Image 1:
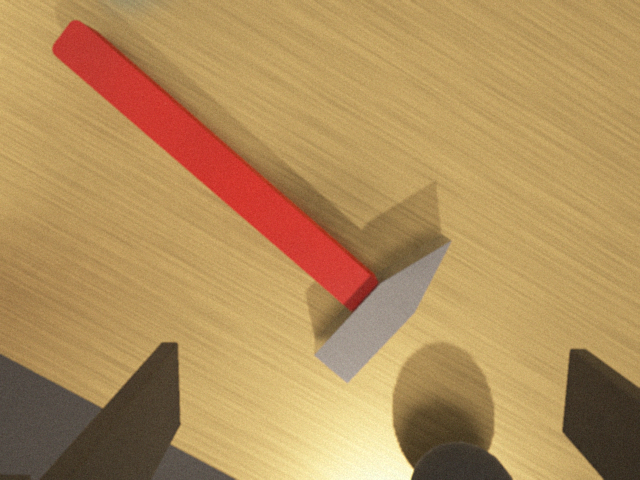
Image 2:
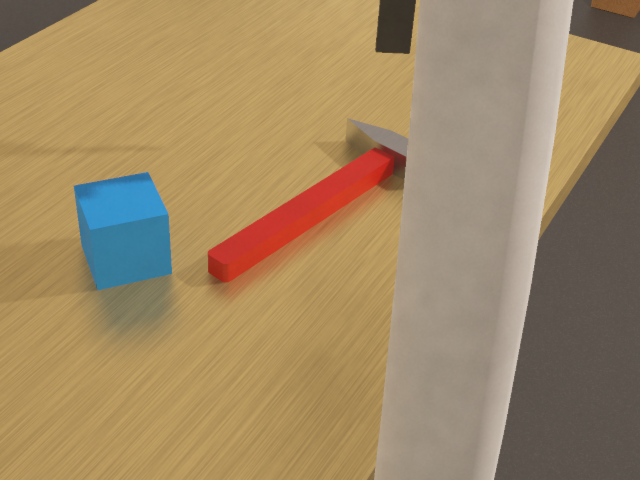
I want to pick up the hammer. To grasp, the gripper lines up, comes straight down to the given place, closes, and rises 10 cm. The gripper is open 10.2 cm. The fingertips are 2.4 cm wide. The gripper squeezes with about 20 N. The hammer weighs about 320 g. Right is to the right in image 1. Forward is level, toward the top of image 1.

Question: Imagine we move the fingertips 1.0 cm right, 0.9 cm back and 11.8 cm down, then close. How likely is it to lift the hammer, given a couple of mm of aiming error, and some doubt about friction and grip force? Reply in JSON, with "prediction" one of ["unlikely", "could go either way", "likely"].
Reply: {"prediction": "could go either way"}

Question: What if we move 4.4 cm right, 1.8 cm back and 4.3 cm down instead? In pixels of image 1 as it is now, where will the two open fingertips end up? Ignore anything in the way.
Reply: [339, 378] and [628, 383]

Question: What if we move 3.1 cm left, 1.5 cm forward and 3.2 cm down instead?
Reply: [109, 296] and [424, 301]

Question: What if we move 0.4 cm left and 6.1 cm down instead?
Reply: [215, 314] and [480, 318]

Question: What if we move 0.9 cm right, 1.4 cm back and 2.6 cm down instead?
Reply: [231, 389] and [550, 395]

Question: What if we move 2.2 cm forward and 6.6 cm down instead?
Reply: [225, 255] and [489, 259]

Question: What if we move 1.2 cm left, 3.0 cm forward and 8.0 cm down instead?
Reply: [202, 230] and [449, 234]
